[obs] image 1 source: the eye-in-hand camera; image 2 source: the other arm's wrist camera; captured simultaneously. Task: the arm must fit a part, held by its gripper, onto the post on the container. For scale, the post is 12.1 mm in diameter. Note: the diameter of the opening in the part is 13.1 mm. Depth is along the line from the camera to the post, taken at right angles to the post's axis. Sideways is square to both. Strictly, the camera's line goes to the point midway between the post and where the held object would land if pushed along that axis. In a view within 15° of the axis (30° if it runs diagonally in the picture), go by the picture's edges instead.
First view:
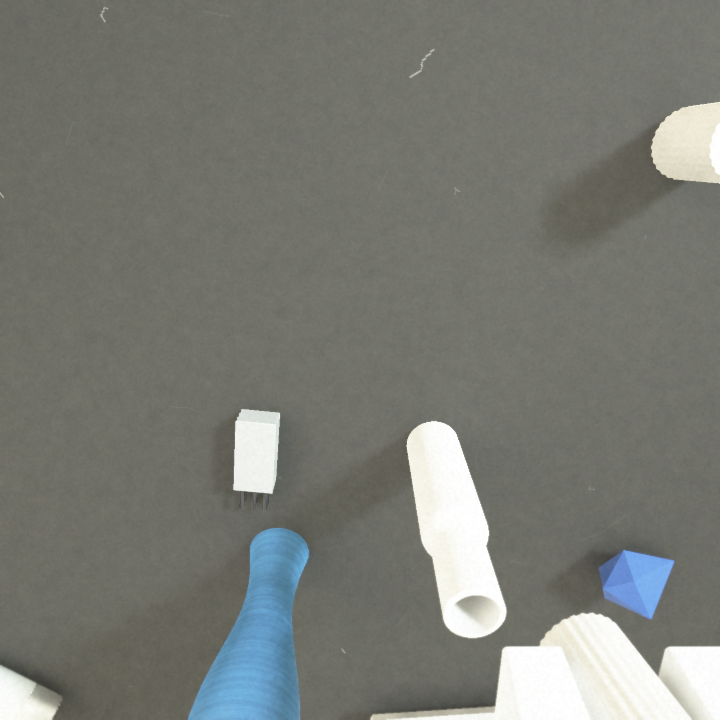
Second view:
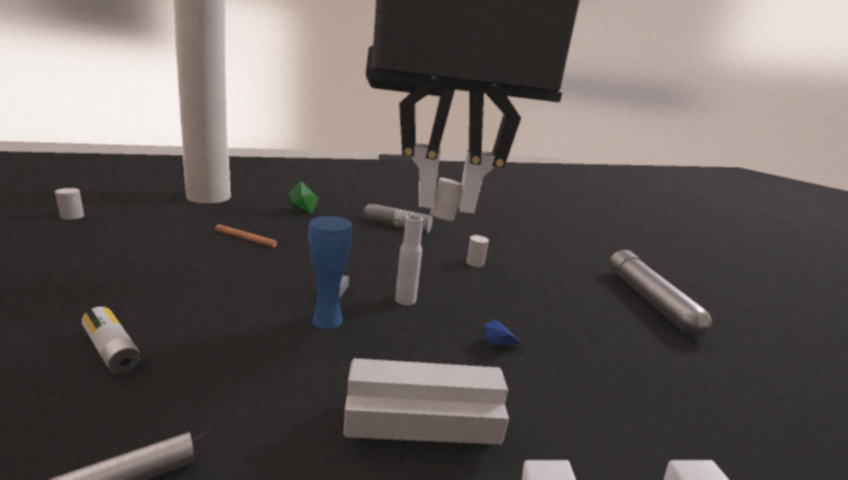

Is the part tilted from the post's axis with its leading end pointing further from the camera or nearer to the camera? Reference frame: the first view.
further

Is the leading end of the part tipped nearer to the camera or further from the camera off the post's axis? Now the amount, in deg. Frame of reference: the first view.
further, 2 degrees

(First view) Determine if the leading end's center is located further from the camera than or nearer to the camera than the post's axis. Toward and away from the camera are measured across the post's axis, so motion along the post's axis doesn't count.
further

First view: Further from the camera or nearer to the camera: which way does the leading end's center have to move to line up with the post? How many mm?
nearer, 10 mm

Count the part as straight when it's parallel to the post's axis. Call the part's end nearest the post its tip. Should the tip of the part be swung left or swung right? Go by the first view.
It should be swung right.

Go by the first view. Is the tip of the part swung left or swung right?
It's swung left.

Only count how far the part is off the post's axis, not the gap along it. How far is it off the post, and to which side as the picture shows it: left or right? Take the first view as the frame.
16 mm to the right

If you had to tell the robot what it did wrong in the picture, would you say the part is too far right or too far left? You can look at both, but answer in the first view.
I'd say it's too far right.

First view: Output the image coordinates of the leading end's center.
[579, 651]

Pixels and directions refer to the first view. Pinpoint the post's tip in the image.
[474, 614]

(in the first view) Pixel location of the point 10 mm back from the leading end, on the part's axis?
[609, 697]

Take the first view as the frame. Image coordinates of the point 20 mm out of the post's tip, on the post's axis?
[499, 715]

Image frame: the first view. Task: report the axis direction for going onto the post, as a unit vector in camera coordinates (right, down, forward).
[0.00, -0.36, 0.93]

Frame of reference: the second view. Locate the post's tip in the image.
[414, 218]

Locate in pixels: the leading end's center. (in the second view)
[442, 216]

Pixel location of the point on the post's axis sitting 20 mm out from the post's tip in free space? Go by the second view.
[417, 190]

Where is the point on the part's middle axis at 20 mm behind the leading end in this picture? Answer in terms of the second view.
[449, 188]

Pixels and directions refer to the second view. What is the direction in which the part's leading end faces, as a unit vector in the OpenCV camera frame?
[-0.25, 0.93, 0.28]

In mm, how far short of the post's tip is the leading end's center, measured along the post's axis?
5 mm

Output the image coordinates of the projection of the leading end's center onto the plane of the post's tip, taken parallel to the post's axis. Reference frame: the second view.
[441, 222]

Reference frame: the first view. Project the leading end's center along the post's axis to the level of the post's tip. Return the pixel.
[569, 629]
